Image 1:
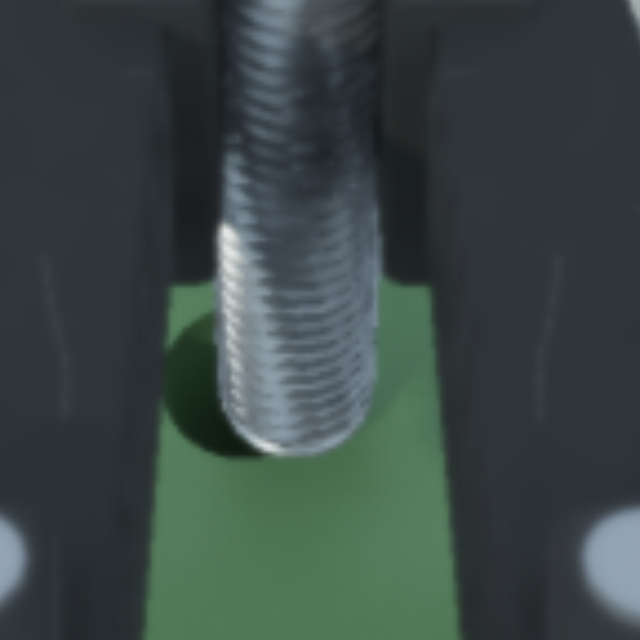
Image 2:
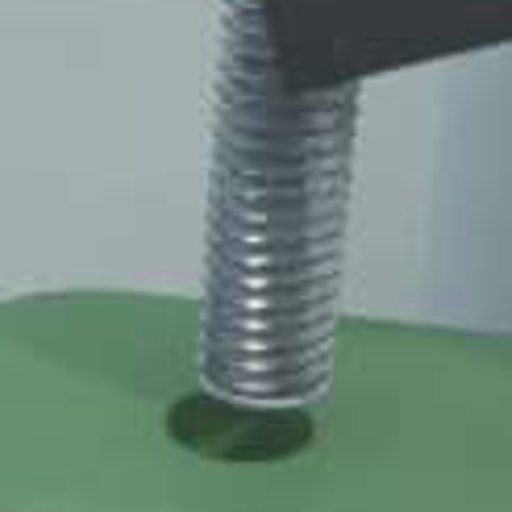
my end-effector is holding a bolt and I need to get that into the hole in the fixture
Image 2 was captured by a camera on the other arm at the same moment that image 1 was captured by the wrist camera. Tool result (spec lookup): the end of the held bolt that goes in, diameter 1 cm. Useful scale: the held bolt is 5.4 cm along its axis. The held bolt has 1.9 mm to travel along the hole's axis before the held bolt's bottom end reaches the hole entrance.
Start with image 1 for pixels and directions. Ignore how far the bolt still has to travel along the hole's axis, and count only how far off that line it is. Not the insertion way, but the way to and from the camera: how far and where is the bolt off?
2 mm too close to the camera
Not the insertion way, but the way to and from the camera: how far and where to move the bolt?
2 mm farther from the camera
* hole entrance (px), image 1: [244, 379]
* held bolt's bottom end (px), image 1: [296, 387]
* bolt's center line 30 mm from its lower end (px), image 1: [296, 85]
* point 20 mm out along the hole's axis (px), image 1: [240, 190]
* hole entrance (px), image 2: [239, 424]
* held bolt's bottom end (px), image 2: [262, 380]
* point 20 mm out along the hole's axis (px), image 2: [260, 162]
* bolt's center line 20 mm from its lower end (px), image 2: [285, 119]
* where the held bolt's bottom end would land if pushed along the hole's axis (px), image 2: [260, 403]
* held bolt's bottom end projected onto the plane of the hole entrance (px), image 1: [296, 404]
